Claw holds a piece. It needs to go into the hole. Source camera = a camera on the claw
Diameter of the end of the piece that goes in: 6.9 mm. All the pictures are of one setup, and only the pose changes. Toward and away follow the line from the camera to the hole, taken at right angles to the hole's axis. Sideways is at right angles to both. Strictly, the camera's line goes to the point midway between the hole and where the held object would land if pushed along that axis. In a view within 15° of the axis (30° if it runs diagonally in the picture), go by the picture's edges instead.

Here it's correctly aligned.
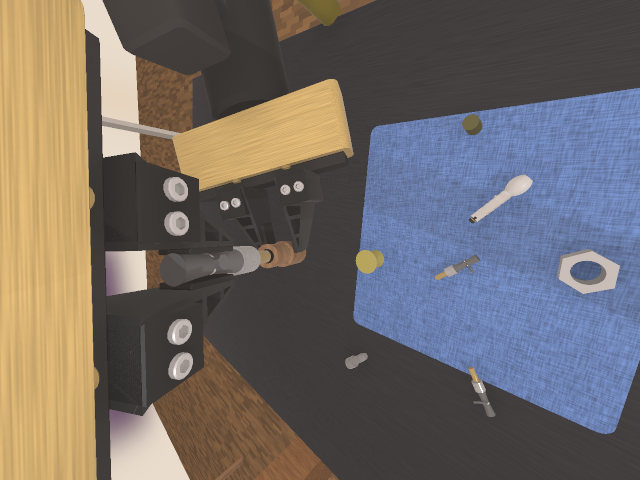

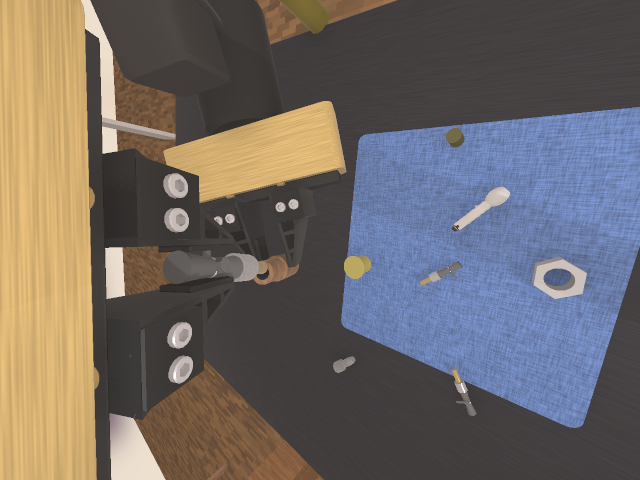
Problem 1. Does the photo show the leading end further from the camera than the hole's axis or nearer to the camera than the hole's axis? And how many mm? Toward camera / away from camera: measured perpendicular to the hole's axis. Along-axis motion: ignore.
2.0 mm nearer
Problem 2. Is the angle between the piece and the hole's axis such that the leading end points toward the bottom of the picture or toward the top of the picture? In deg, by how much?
6.4 degrees down
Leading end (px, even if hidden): [262, 267]
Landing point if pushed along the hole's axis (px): [264, 267]
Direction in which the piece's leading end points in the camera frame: [0.21, 0.11, 0.97]

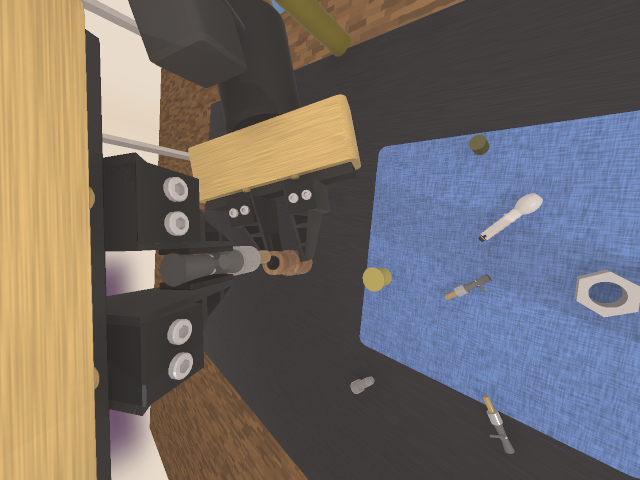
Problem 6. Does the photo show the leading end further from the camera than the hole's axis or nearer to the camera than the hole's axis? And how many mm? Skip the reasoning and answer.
3.1 mm further
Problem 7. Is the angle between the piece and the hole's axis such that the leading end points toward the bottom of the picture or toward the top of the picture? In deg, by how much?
5.0 degrees up
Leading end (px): [266, 256]
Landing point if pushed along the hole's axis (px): [268, 256]
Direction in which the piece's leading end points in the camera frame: [0.26, 0.00, 0.96]

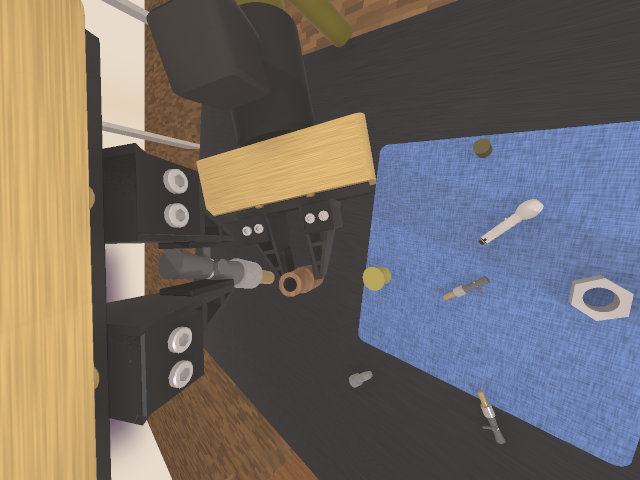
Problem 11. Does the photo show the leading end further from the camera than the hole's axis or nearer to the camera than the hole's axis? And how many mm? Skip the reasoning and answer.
8.1 mm further
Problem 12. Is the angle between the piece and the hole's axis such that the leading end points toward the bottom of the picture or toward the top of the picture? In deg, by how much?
11.6 degrees down
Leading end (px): [269, 277]
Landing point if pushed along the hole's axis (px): [274, 276]
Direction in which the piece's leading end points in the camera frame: [0.33, 0.22, 0.92]

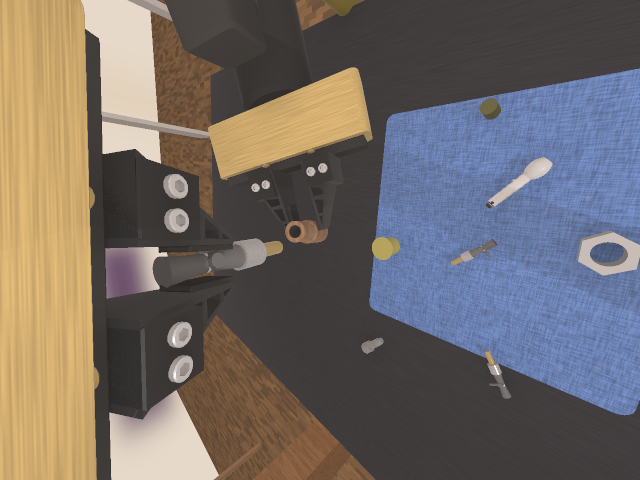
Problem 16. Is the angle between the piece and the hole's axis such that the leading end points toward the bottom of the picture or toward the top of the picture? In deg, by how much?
4.4 degrees up
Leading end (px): [278, 246]
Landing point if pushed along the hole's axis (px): [295, 244]
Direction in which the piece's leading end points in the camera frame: [0.47, -0.11, 0.88]

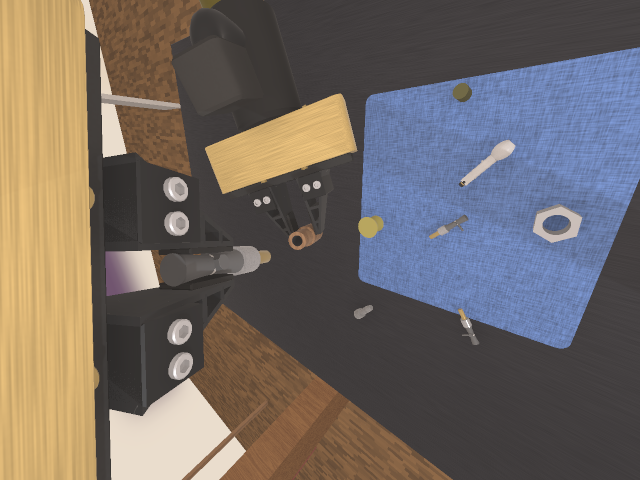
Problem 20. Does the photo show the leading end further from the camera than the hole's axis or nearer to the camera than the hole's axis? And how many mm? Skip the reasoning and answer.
1.7 mm further
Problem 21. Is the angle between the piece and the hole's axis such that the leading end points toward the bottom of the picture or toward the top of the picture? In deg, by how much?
9.2 degrees down
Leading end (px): [266, 256]
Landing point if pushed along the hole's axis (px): [294, 241]
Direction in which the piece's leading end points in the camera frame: [0.26, 0.00, 0.96]

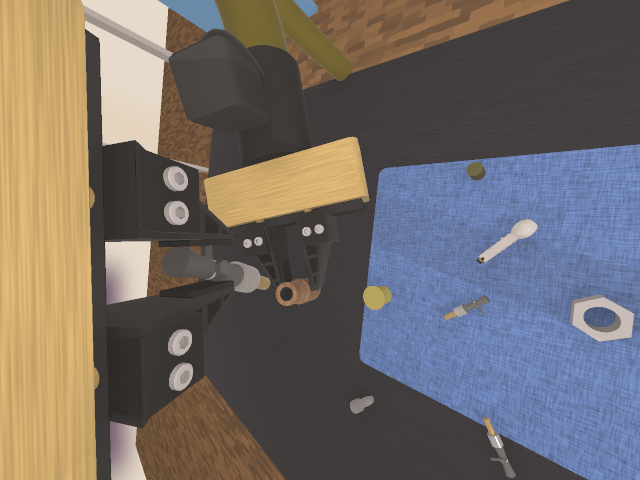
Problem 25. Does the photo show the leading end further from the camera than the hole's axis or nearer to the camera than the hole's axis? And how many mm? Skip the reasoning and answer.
6.4 mm further
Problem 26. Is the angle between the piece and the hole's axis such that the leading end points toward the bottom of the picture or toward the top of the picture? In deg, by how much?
9.1 degrees down
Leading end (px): [265, 283]
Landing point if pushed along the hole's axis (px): [274, 282]
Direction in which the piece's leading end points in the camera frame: [0.26, 0.29, 0.92]
